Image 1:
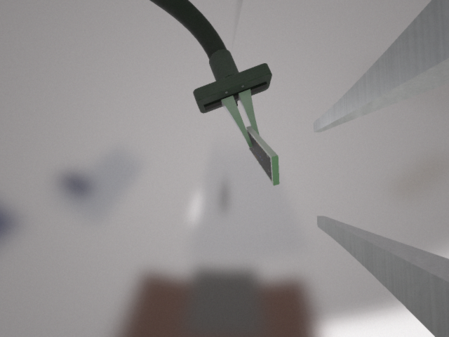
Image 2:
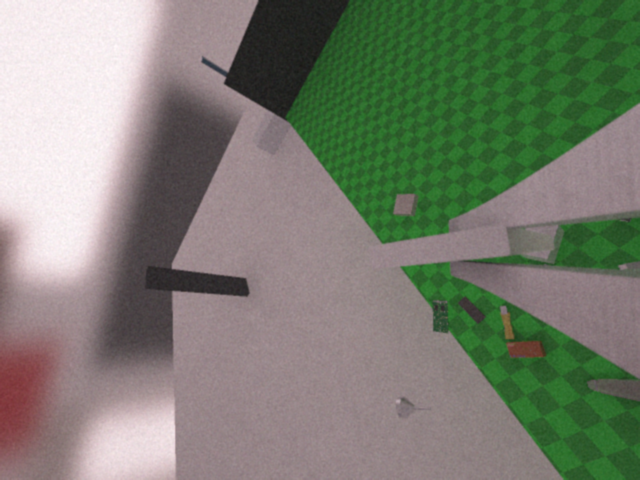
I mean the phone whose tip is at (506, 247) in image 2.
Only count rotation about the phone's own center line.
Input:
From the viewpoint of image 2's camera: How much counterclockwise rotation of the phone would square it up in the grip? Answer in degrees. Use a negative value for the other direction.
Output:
-7
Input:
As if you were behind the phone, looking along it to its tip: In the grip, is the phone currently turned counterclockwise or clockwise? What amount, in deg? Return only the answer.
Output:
7° counterclockwise
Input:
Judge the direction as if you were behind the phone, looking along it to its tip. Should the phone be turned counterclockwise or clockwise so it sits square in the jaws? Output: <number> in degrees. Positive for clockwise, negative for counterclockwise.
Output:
7
